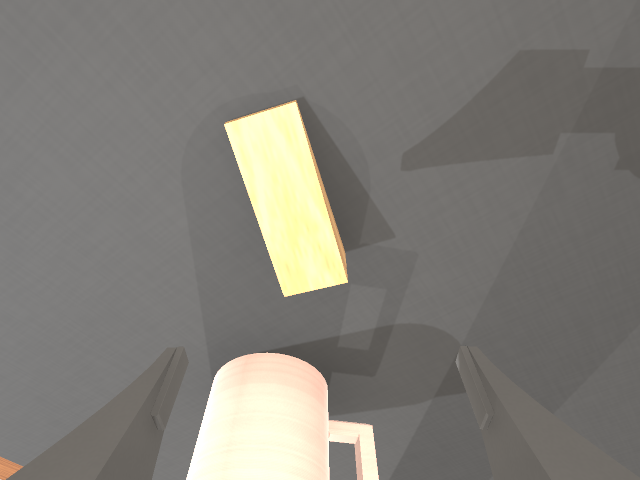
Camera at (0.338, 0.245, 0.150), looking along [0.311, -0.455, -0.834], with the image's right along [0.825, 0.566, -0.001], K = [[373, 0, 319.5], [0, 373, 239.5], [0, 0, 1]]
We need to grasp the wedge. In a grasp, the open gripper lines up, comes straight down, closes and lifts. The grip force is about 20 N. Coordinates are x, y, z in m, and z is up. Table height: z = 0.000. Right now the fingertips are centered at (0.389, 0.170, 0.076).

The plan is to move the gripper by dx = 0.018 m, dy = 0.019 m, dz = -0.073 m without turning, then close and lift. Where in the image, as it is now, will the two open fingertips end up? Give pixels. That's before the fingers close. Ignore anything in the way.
(288, 217) and (466, 216)

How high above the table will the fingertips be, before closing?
0.003 m

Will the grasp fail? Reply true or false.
true

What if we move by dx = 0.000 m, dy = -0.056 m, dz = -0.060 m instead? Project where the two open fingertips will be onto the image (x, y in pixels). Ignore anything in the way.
(177, 319) and (338, 318)
